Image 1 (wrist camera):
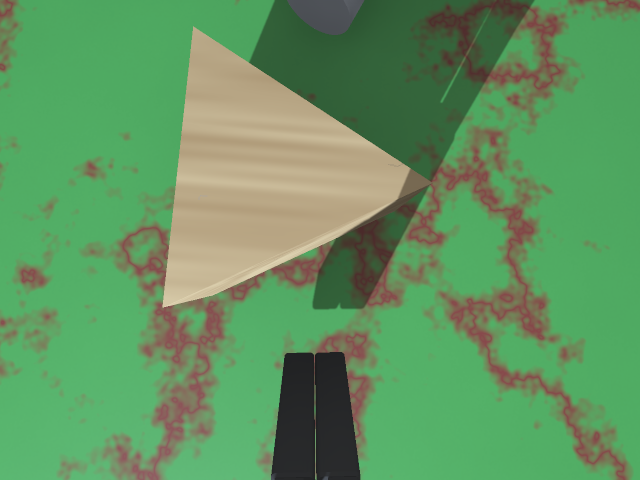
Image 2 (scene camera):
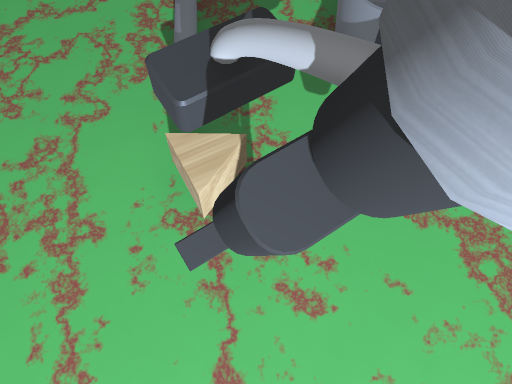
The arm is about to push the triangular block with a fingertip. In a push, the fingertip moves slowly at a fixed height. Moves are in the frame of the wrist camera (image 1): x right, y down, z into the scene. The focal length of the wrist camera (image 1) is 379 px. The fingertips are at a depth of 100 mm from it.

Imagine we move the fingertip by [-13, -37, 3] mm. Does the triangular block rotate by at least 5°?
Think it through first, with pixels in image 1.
The push goes from [314, 363] to [265, 224].
In image 1, it goes mostly up.
The center of mass is at [273, 189]. Projected to the push's height, it's at [276, 196].
The push's line passes left of the center of mass.
Pushing up, left of the center of mass, turns it clockwise.
Answer: Yes.
